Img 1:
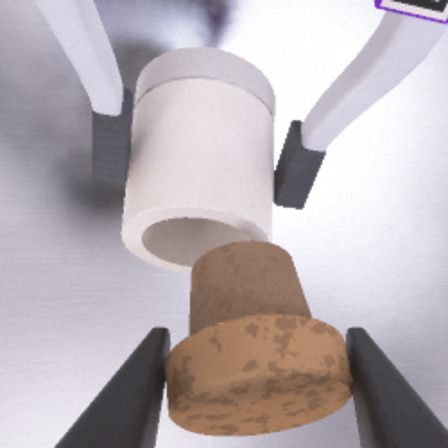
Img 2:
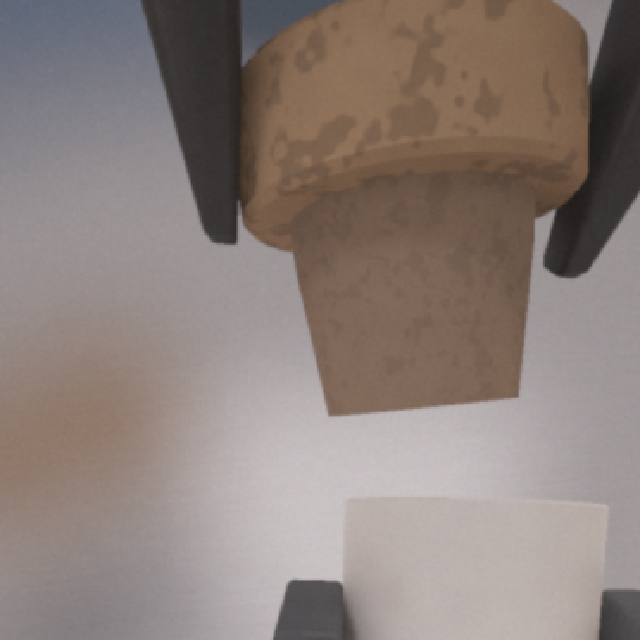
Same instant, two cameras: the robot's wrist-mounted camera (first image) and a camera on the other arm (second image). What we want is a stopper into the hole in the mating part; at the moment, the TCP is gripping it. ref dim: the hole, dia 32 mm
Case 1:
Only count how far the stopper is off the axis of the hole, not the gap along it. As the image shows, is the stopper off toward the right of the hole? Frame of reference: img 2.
No
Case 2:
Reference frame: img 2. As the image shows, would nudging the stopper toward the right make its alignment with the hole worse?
No
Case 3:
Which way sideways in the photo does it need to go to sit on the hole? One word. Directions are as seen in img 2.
right
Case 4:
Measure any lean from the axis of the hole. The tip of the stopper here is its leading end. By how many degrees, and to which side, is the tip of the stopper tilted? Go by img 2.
6° to the right
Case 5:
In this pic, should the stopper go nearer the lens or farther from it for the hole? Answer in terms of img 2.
Farther
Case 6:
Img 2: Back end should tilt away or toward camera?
away
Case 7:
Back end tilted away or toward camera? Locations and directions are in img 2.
toward
